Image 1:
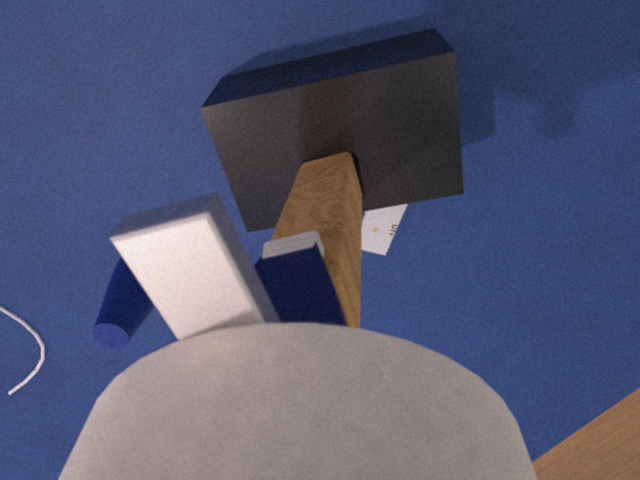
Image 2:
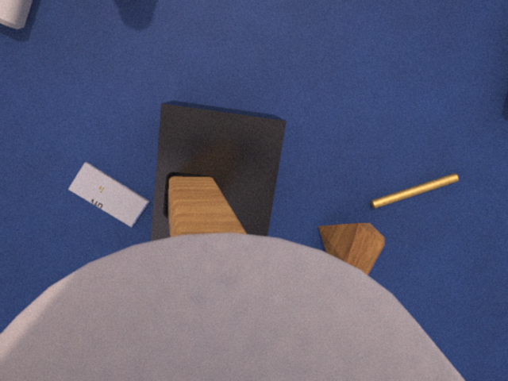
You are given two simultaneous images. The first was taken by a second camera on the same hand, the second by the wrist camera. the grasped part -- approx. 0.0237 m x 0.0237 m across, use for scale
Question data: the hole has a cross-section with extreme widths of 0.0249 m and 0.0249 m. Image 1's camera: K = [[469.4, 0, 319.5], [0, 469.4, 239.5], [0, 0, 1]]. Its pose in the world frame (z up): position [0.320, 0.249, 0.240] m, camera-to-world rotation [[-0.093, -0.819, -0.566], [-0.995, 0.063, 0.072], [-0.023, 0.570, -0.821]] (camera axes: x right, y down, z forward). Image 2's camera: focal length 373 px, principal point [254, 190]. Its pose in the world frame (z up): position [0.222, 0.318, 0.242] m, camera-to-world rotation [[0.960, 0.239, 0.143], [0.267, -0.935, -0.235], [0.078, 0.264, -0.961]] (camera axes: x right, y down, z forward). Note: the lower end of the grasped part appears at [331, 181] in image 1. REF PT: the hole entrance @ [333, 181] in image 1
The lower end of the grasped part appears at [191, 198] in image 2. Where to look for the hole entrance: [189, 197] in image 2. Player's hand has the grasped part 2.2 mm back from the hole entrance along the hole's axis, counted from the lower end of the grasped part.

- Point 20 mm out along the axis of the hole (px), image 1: [333, 203]
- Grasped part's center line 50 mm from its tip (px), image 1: [322, 227]
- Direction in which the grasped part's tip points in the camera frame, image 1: [0.09, -0.44, 0.89]
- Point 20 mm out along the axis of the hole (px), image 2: [185, 209]
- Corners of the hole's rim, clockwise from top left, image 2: [168, 172], [214, 178], [209, 221], [164, 216]
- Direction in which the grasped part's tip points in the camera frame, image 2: [-0.24, -0.25, 0.94]
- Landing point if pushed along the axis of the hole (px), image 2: [191, 197]
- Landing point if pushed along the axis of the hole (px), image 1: [331, 179]
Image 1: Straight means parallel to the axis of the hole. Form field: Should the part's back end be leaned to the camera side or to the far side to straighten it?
The back end should be leaned 9° to the far side.
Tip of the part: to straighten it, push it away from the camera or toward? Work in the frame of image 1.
Toward
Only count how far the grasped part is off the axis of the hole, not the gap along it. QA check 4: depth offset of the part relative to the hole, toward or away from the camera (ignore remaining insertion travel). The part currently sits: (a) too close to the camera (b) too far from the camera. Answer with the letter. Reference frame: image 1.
a
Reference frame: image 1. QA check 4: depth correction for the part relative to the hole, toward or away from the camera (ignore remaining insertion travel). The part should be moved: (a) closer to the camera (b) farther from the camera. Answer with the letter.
b
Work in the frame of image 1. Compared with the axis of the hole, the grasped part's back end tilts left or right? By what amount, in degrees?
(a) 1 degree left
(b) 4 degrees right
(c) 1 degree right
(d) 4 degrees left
d
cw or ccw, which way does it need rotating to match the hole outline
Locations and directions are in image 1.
cw
